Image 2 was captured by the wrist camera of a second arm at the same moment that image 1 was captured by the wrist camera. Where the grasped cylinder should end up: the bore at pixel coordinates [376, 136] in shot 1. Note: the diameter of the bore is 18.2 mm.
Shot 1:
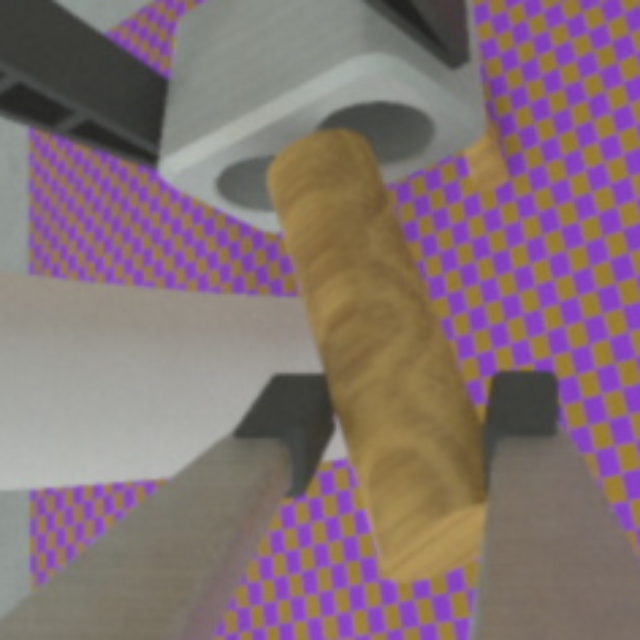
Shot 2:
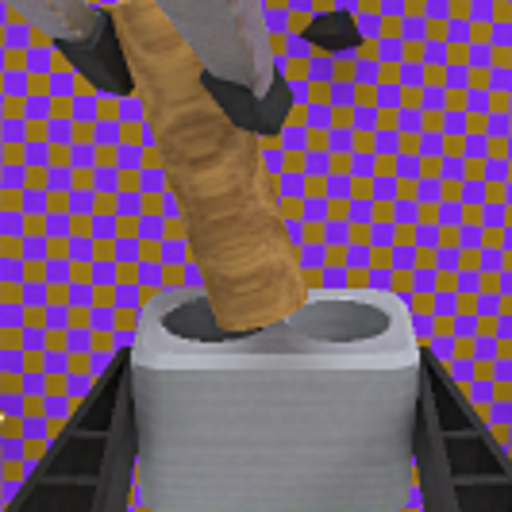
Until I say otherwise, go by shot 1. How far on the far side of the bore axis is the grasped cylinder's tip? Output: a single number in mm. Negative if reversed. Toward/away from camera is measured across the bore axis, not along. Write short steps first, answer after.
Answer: Shot 1: tip at [319, 167], bore at [376, 136]
Shot 2: tip at [263, 309], bore at [214, 317]
Let g be the gap along the axis, d the offset away from shot 1's camera, and s the offset to the right in shot 1
s ≈ -8.7 mm
In shot 1 it looks 4.2 mm out along the axis: 0.84 g + 0.54 d + 0.02 s = 4.2
In shot 2 it looks 8.4 mm across the axis (right is positive): 0.69 d - 0.72 s = 8.4
Solving: g = 3.2 mm, d = 3.1 mm
=> +3.1

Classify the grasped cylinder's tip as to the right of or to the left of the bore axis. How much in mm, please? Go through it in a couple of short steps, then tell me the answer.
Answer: Tip at [319, 167], bore at [376, 136]
Gap along the axis ≈ 3.3 mm
Pushed straight in, it lands at [320, 149]
Its miss has a component of 56.5 px to the left
Scale that way ≈ 6.49 px/mm
Offset = 56.5 / 6.49 = 8.7 mm
=> 8.7 mm left

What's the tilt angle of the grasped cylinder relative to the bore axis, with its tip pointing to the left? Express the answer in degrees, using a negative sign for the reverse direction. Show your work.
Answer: Tip at [319, 167]
50 mm back along its center line: [430, 483]
If it were straight, that would be at [317, 529]
The difference has a component of 113.5 px to the right
At about 8.35 px/mm, that's 113.5 / 8.35 = 13.6 mm
Its rear end leans asin(13.6 / 50) = 16° that way, so its tip points to the left
=> +16

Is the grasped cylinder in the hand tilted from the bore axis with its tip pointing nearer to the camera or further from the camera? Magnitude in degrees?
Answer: 8° further
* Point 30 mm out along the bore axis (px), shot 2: [211, 154]
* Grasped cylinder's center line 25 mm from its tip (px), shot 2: [217, 173]
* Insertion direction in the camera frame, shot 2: [0.00, 0.93, 0.37]
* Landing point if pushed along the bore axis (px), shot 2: [263, 326]
